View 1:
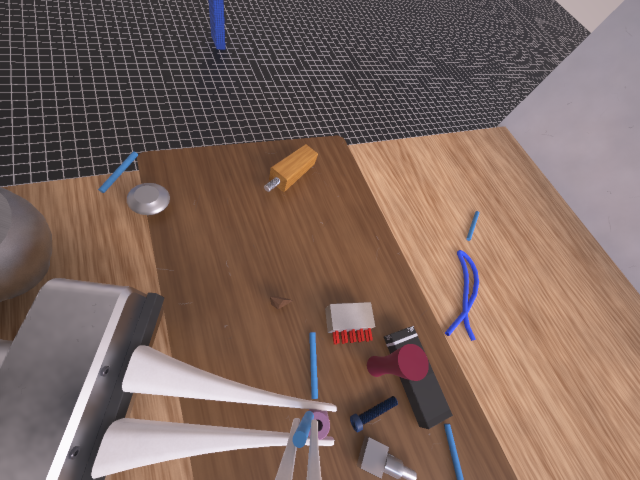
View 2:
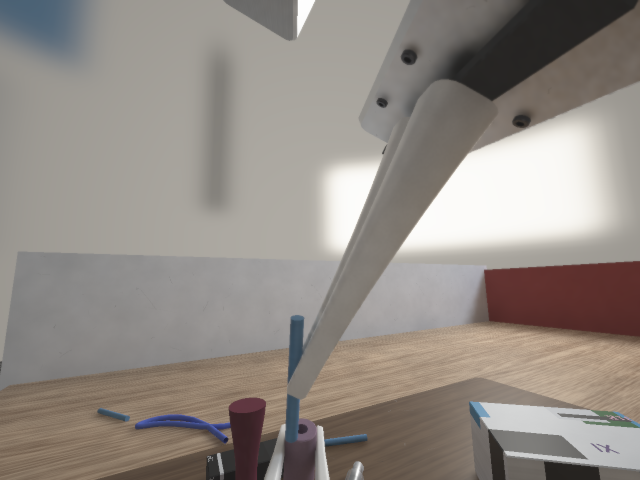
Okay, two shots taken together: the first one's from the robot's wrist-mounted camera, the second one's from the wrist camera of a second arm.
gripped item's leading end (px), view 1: [309, 416]
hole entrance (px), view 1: [317, 425]
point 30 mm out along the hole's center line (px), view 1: [317, 438]
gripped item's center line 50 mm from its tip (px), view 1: [300, 437]
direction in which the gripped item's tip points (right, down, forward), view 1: [0.03, 0.40, 0.92]
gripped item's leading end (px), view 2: [291, 437]
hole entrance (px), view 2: [301, 428]
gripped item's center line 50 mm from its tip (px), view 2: [297, 323]
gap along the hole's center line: 0.3 mm
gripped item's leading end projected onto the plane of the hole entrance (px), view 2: [291, 437]
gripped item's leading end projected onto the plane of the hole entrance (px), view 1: [309, 416]
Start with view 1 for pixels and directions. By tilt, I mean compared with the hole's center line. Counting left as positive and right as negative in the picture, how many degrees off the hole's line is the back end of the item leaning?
3°
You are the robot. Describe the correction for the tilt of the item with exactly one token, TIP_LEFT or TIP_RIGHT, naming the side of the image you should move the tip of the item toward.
TIP_LEFT
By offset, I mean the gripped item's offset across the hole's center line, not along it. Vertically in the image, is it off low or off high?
High
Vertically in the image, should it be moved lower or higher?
Lower
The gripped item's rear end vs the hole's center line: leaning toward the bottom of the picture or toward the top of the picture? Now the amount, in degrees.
0°
